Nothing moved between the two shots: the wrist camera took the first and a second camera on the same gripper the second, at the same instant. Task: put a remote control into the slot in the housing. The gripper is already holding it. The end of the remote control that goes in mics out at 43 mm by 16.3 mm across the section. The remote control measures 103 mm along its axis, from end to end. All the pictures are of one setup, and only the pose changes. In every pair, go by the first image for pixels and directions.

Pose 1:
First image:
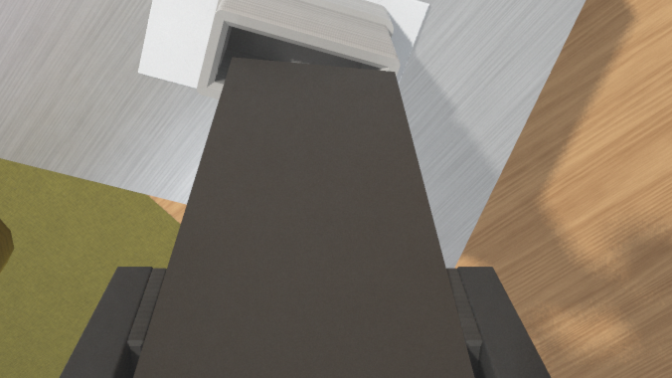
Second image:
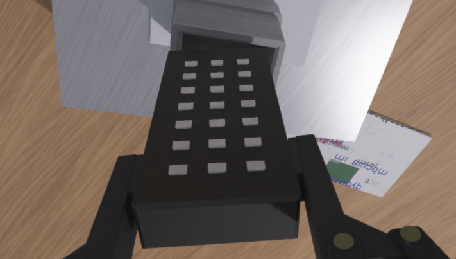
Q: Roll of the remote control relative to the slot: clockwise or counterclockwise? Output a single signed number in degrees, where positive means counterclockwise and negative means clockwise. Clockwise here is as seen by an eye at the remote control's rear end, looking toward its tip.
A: 11
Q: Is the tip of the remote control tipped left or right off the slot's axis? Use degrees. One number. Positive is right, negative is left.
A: 1
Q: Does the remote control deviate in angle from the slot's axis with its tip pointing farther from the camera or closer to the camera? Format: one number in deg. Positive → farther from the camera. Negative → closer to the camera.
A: -3
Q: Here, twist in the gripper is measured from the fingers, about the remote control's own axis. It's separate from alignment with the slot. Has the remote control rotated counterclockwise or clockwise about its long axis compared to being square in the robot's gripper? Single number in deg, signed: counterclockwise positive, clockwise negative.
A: -5
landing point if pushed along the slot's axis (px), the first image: (310, 80)
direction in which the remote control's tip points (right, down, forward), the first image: [0.02, -0.45, 0.89]
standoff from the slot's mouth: 6.9 mm

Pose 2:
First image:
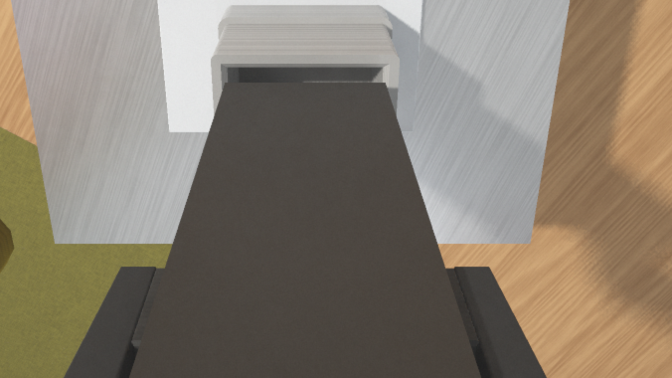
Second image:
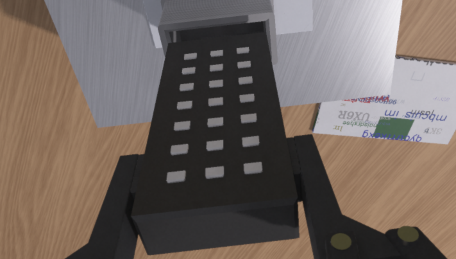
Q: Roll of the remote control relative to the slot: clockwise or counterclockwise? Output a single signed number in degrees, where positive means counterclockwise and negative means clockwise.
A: 0
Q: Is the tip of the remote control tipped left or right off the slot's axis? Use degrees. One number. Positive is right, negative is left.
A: 0
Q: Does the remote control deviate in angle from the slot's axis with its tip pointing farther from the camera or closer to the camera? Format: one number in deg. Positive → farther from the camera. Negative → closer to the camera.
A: 0
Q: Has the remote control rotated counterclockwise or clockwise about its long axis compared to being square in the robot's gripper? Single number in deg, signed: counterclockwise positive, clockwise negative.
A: 0
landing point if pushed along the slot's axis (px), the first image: (305, 97)
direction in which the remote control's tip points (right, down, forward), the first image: [0.00, -0.38, 0.93]
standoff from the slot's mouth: 7.7 mm
